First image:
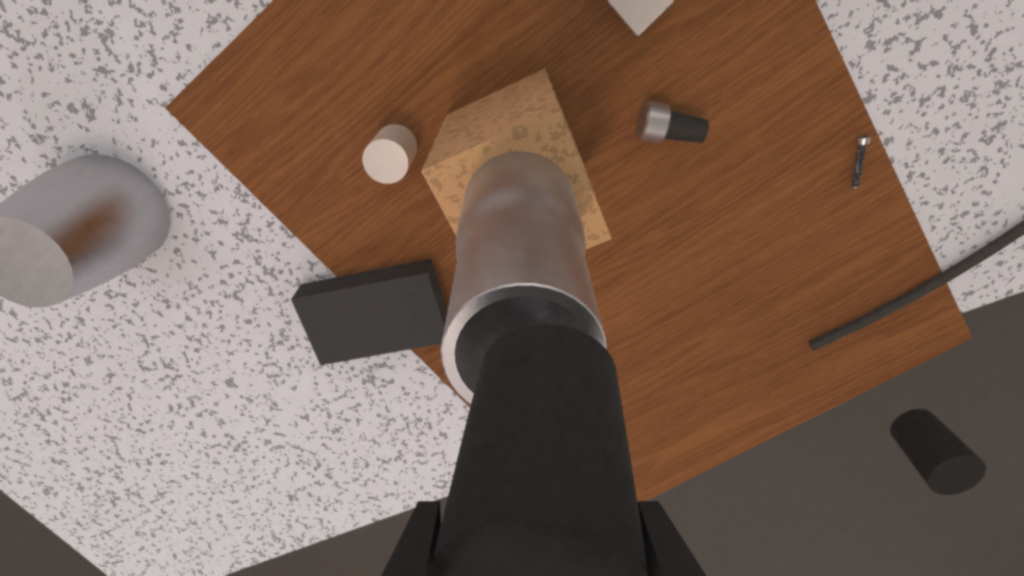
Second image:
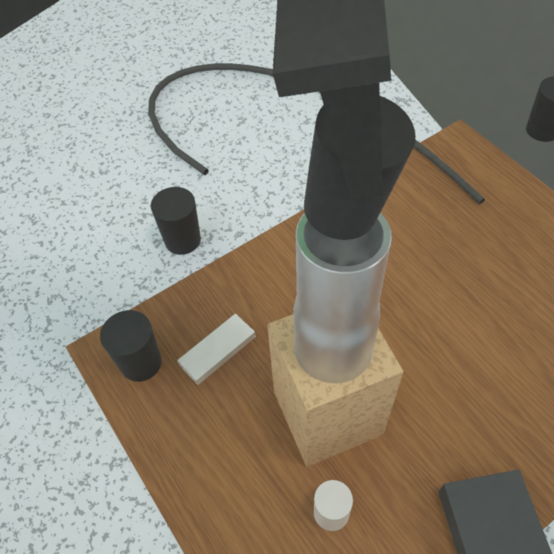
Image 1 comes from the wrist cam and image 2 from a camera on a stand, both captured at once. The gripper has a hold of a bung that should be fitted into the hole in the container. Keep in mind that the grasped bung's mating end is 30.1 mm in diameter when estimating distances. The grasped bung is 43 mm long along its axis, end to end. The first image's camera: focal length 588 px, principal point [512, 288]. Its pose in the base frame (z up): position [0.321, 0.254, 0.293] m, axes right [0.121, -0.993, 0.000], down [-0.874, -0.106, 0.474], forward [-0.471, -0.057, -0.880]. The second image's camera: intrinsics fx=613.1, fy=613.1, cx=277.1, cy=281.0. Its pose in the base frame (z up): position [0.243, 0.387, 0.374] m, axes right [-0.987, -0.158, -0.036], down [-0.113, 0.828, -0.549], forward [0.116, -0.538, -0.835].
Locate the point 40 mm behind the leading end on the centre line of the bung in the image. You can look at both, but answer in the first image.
[539, 564]
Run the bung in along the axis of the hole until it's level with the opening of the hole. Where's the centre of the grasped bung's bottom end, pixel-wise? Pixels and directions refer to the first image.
[545, 351]
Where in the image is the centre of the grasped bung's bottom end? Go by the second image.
[340, 208]
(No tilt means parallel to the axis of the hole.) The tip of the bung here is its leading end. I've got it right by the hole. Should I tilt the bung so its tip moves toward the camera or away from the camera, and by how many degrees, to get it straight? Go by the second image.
Tip toward the camera, 4°
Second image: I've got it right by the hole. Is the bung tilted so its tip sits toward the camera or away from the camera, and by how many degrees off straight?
Tip away from the camera, 4°
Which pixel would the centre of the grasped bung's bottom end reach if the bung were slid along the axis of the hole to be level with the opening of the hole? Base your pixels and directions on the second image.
[339, 223]
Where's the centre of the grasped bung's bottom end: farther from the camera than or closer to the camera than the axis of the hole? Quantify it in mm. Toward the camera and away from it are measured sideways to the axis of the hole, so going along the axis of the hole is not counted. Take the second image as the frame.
farther, 4.6 mm
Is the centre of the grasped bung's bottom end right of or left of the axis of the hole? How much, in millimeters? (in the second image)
left, 1.9 mm
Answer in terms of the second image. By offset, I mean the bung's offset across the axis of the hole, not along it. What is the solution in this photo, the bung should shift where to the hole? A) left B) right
B
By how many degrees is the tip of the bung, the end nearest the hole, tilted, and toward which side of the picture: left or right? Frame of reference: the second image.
8° to the left
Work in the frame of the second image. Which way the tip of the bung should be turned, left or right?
It should be turned to the right.
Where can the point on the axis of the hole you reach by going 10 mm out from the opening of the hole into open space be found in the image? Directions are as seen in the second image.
[344, 216]
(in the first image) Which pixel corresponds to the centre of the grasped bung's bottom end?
[547, 376]
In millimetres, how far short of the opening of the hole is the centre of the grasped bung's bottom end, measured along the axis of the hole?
9.2 mm
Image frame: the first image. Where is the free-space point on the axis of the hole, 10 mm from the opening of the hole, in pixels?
[524, 385]
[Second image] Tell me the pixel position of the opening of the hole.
[343, 233]
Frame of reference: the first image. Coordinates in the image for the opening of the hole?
[523, 356]
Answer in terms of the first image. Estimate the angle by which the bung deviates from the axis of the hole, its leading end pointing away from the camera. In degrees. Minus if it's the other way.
-7
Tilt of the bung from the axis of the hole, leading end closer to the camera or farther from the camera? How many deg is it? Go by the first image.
closer, 7°
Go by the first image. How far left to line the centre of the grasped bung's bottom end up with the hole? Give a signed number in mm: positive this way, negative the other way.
4.8
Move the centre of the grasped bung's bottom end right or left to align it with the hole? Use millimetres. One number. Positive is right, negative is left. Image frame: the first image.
-4.8
